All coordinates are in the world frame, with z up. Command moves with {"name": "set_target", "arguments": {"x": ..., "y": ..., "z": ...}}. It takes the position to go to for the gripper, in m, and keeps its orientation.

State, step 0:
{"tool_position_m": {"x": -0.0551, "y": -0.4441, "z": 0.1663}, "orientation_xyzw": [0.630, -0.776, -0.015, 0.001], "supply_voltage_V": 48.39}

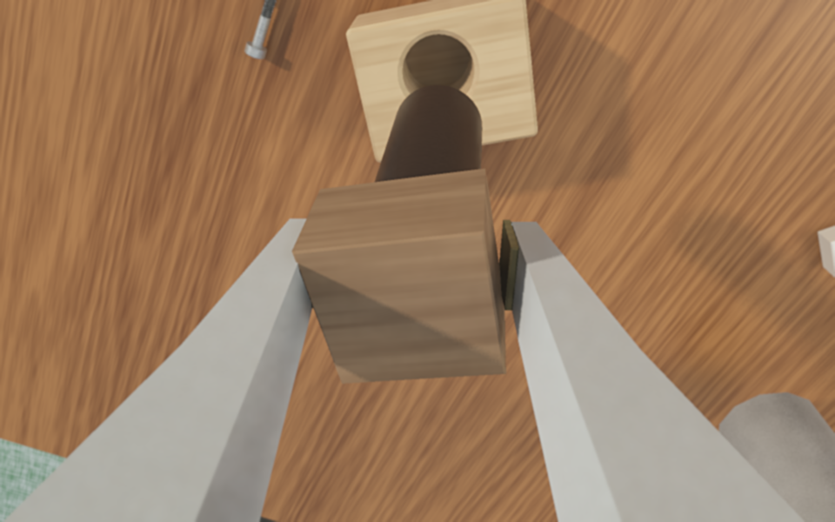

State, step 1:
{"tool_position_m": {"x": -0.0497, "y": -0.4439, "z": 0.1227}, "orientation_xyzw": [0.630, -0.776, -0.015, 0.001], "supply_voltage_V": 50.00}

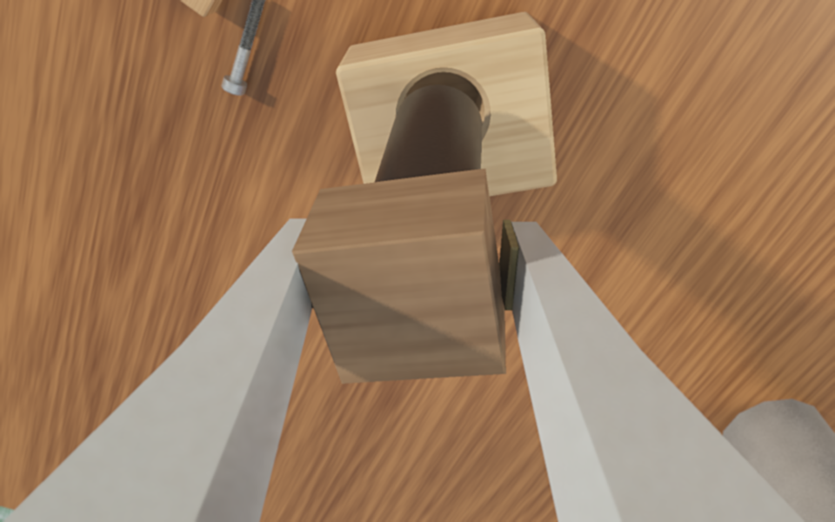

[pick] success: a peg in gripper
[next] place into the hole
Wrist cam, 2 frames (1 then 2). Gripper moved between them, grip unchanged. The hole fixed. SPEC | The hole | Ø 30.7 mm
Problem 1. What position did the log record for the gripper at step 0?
{"x": -0.0551, "y": -0.4441, "z": 0.1663}
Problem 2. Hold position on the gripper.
{"name": "set_target", "arguments": {"x": -0.0497, "y": -0.4439, "z": 0.1227}}
